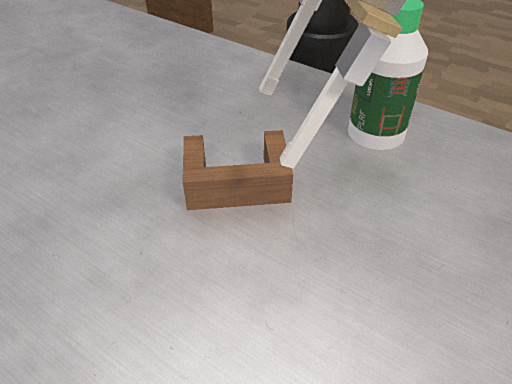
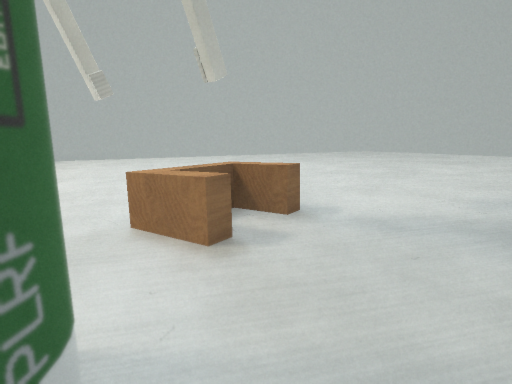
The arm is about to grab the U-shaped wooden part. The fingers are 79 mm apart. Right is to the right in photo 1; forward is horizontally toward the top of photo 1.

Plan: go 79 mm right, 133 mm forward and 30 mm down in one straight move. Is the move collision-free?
No
